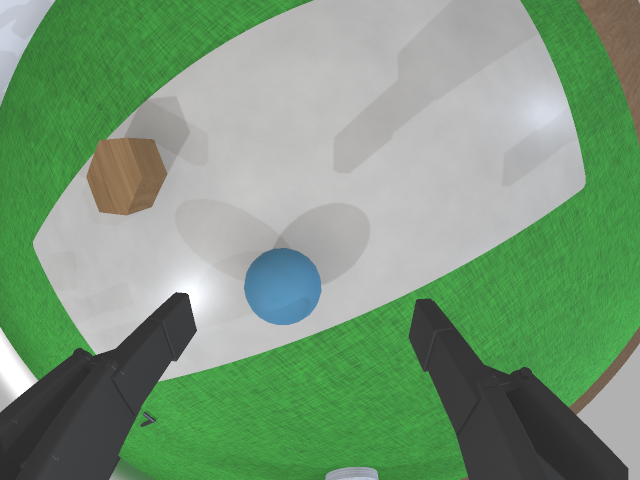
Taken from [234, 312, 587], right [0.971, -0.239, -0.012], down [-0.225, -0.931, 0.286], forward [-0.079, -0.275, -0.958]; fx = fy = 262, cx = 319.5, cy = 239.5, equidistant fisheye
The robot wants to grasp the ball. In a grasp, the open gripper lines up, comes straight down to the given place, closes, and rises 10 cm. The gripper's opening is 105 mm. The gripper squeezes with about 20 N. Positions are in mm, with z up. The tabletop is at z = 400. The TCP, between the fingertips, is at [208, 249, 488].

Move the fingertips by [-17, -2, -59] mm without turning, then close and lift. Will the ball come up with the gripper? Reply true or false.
true
